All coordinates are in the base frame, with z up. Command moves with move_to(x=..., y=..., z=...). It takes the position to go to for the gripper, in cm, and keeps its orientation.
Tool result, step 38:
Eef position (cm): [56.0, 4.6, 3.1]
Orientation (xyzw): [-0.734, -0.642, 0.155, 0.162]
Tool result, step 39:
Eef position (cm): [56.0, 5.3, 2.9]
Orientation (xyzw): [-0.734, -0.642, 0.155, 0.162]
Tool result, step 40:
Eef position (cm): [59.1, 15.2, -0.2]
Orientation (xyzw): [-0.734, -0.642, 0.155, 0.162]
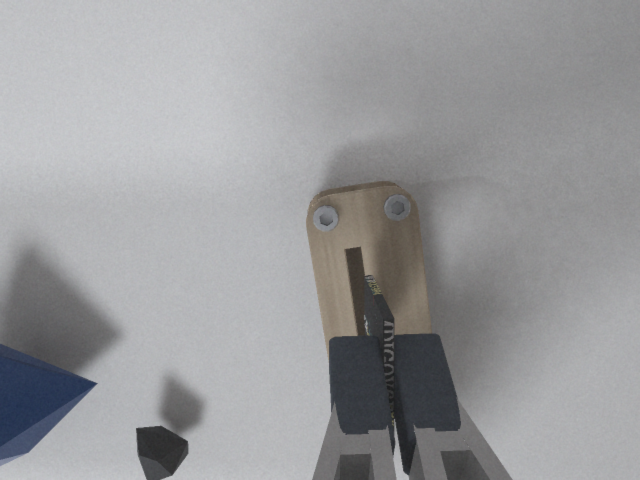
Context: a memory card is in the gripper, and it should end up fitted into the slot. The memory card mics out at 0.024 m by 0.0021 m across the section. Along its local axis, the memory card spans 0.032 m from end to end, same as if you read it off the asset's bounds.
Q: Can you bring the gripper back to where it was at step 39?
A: move_to(x=56.0, y=5.3, z=2.9)

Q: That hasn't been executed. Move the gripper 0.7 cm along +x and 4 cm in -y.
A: move_to(x=59.8, y=11.2, z=-0.2)
